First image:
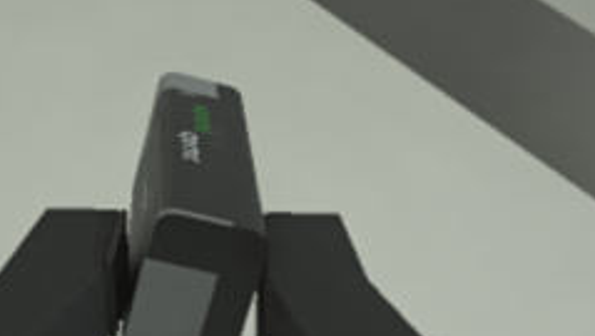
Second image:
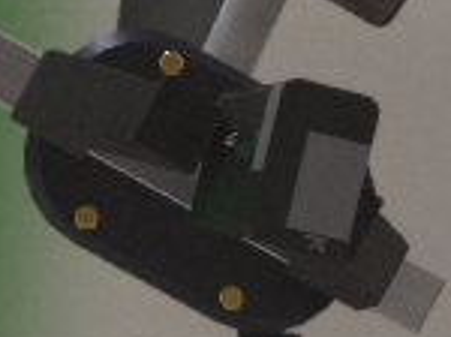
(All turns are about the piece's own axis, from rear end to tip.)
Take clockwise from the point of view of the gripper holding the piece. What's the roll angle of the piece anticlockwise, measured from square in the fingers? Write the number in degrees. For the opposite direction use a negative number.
-15.0
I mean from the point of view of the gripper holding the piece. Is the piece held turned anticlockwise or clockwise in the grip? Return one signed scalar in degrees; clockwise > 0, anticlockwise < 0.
15.0
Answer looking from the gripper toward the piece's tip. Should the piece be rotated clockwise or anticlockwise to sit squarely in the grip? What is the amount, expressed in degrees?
Anticlockwise, 15.0°
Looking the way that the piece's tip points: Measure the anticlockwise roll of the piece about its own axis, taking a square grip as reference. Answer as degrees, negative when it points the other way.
-15.0
